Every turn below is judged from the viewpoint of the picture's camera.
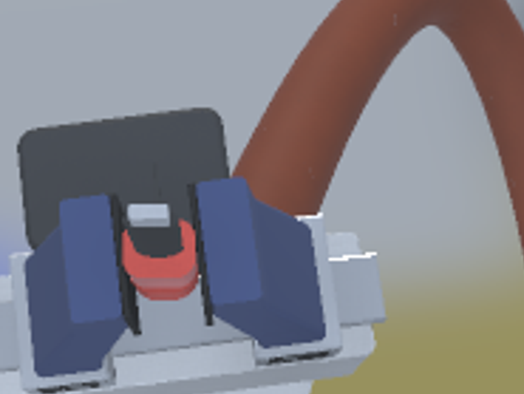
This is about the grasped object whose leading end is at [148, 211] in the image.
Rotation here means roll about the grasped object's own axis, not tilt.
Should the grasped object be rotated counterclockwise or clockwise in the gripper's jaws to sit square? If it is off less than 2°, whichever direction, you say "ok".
Counterclockwise
